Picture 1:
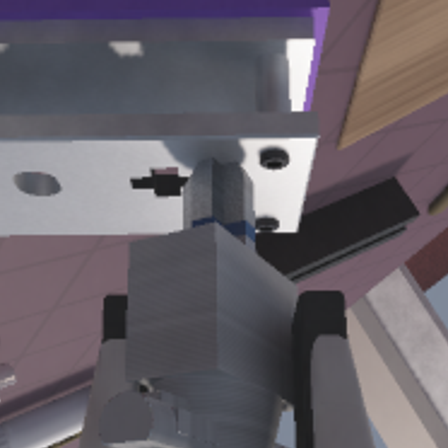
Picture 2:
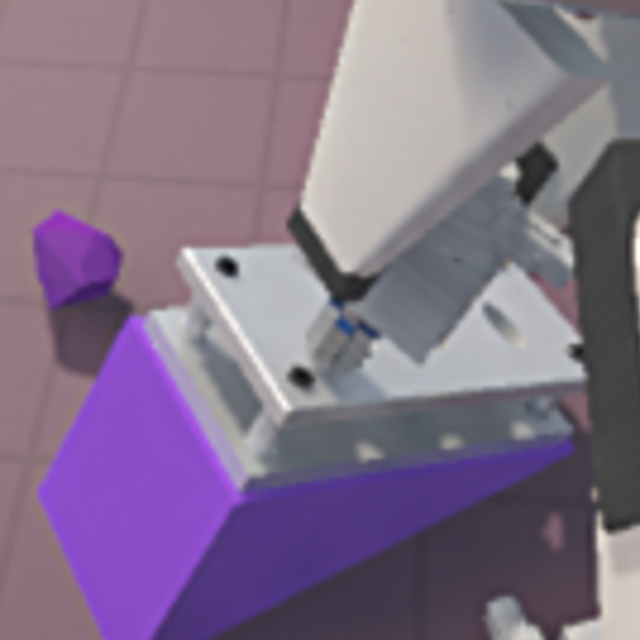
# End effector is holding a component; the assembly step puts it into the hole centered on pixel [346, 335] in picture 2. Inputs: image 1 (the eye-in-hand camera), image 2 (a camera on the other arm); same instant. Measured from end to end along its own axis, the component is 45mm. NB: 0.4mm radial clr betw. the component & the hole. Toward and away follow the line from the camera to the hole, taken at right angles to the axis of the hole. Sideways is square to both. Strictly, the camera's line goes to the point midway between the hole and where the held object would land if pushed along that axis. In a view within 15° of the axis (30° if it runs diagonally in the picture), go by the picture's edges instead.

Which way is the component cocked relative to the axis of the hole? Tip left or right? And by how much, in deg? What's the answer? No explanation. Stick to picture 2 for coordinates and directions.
3° left

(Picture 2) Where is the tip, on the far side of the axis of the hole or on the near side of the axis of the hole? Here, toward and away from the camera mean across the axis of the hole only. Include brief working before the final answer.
Picture 2: tip at (327, 358), hole at (346, 335)
Picture 1: tip at (217, 170), hole at (166, 182)
Let g be the gap along the axis, d the offset away from picture 2's camera, and s the offset to the right in picture 2
s ≈ -0.7 mm
In picture 2 it looks -4.6 mm out along the axis: 0.84 g + 0.55 d = -4.6
In picture 1 it looks 7.1 mm across the axis (right is positive): -0.75 d - 0.66 s = 7.1
Solving: g = 0.3 mm, d = -8.9 mm
So: near side

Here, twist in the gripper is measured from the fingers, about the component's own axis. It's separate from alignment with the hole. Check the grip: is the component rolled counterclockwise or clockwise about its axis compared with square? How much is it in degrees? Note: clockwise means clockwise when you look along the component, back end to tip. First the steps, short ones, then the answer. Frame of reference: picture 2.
Across its tip, its midline runs from (310, 343) to (344, 372)
Square in the fingers, that would run from (316, 341) to (337, 375)
So it's rolled about 27° counterclockwise
So: 27° counterclockwise

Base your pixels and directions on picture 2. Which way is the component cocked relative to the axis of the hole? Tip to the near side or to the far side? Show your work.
If it were straight, the component would be seen about 56° from end-on
It's seen about 53° from end-on
Its back end leans 56 - 53 = 3° to the near side, so its tip points to the far side
So: far side

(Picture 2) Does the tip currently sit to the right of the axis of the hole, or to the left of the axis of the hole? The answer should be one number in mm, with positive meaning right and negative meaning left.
-0.7

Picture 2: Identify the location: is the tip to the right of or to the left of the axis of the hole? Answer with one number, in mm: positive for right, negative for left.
-0.7

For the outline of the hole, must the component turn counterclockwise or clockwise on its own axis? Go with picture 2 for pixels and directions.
clockwise

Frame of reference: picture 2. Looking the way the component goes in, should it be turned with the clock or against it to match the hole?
With it
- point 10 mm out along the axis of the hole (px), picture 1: (165, 248)
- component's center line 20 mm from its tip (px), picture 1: (219, 307)
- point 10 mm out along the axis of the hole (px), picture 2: (374, 289)
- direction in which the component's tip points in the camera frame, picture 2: [-0.43, 0.75, 0.51]
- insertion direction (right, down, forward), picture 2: [-0.41, 0.79, 0.46]
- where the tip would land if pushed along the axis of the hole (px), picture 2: (326, 359)
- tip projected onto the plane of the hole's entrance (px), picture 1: (217, 167)

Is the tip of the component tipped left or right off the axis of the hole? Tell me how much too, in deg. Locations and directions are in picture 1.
0°

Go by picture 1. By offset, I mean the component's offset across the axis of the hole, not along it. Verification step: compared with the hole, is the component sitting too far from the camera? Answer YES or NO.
NO

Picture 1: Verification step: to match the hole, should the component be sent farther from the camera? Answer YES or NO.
YES
